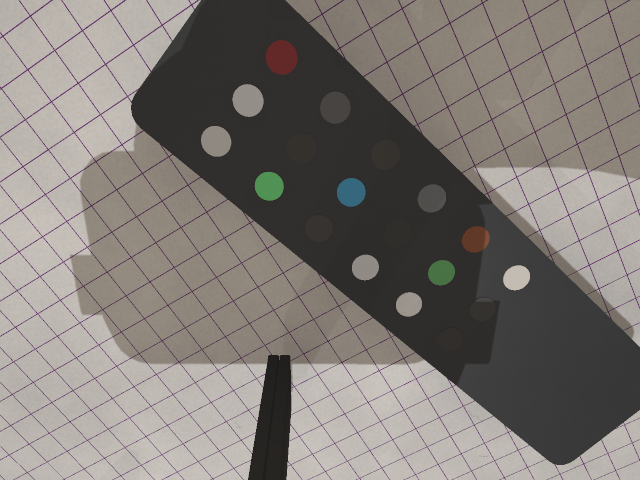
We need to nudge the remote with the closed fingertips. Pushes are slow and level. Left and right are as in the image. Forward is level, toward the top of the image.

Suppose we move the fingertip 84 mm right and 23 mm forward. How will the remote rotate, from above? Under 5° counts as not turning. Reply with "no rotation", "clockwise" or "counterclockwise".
counterclockwise
